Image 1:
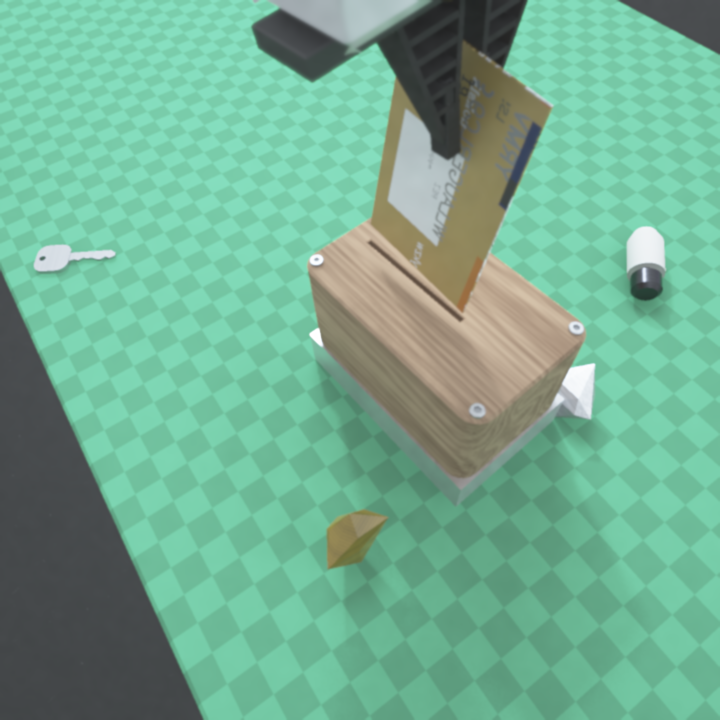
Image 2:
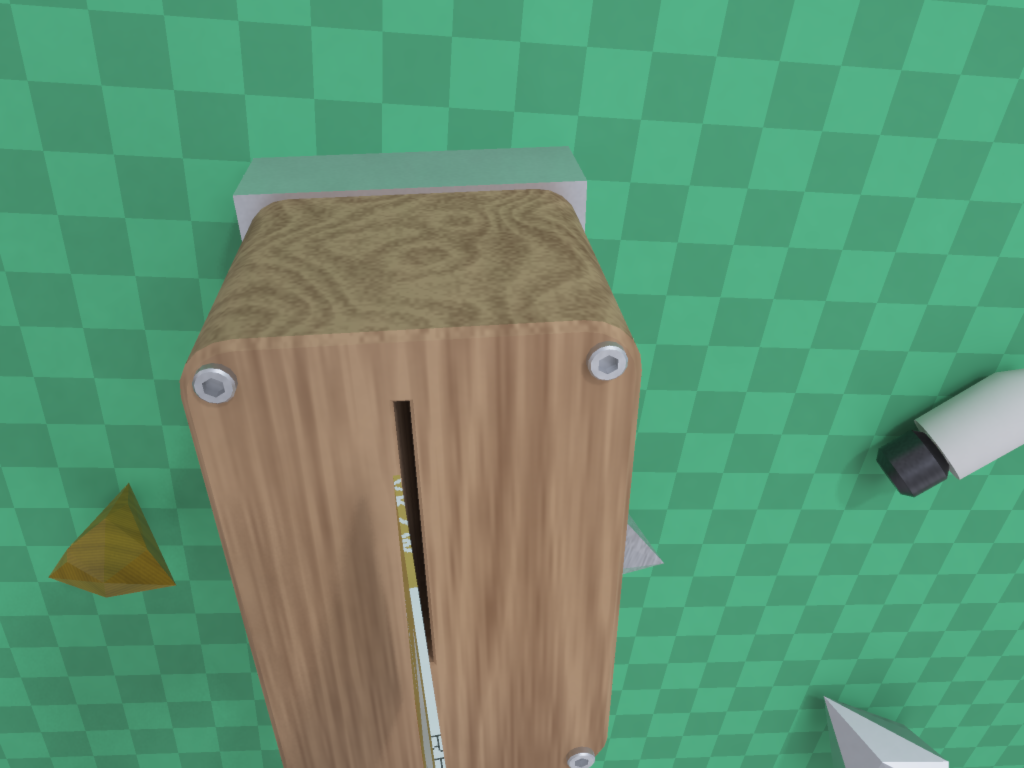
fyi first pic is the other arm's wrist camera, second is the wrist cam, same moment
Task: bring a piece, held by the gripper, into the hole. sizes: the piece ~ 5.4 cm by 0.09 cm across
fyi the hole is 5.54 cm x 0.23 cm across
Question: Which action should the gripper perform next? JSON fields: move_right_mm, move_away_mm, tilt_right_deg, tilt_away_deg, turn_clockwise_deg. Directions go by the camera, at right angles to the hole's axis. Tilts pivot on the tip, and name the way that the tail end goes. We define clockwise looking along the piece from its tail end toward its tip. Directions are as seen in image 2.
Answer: {"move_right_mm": 1.0, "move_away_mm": -2.0, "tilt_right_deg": -7, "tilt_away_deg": -5, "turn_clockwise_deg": -1}
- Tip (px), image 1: (415, 266)
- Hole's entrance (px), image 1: (413, 278)
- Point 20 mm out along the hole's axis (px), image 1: (415, 243)
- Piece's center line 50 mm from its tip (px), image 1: (444, 161)
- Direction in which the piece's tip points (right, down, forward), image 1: [-0.11, 0.53, 0.84]
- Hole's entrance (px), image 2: (415, 549)
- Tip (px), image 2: (408, 605)
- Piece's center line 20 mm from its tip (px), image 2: (426, 731)
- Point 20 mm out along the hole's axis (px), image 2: (415, 653)
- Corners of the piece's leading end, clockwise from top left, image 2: (393, 482), (400, 481), (420, 699), (414, 700)
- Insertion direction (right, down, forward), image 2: [-0.09, -0.54, 0.83]
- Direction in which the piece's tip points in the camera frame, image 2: [-0.21, -0.61, 0.76]
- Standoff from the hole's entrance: 9.6 mm
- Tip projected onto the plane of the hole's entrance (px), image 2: (409, 558)
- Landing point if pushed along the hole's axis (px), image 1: (414, 282)
